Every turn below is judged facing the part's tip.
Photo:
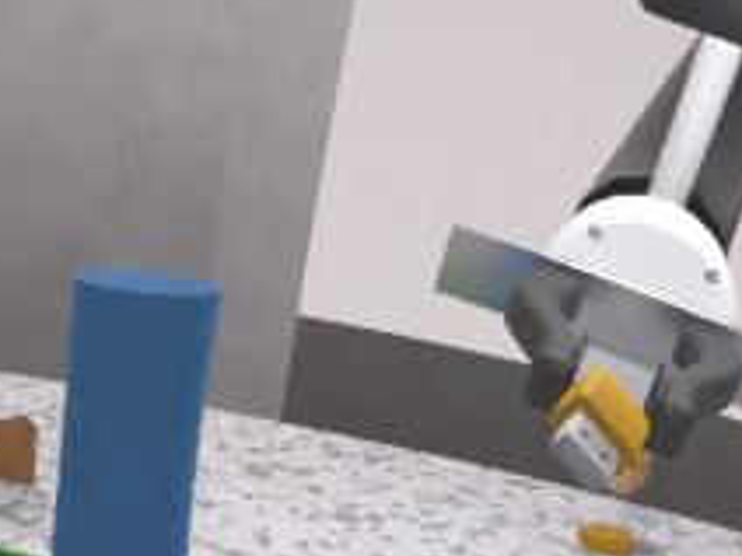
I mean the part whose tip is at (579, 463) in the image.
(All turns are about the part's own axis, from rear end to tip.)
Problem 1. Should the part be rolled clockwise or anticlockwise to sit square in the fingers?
anticlockwise
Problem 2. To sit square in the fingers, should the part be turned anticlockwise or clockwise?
anticlockwise
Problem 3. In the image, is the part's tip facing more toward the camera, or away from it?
toward
